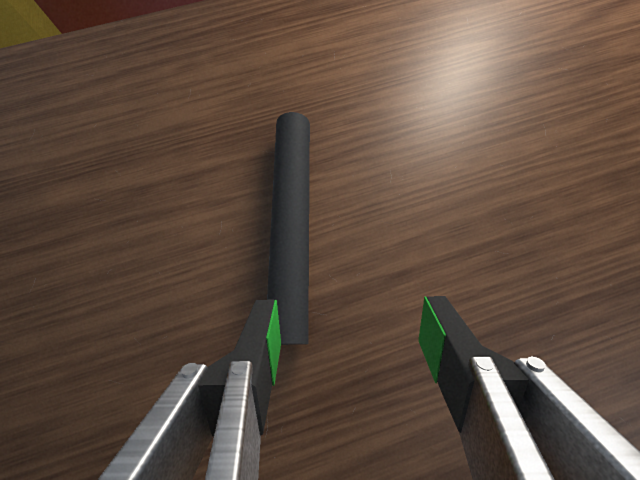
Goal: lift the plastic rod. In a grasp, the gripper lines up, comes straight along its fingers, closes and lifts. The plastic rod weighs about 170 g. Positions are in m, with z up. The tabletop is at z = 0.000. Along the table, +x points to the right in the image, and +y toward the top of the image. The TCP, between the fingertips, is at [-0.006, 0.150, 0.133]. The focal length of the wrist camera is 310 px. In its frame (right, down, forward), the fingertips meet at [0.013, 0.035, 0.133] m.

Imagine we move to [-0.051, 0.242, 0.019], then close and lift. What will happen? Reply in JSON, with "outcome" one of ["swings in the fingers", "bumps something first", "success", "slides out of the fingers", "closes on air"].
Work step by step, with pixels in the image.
Open fingertips: [251, 226] and [321, 224]
Their height above the table: 0.019 m
Way in: clear.
The fingers overlap it by 0.032 m from their tips.
Width at the pads: 0.033 m
Once gripped, the pads press on it head-on.
Weight: about 170 g
Center of mass: [290, 219]
The pads can hold that.
Answer: {"outcome": "success"}

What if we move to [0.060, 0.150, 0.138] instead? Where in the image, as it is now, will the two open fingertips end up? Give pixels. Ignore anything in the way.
[436, 320] and [586, 317]

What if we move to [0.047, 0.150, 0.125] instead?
[398, 323] and [534, 320]
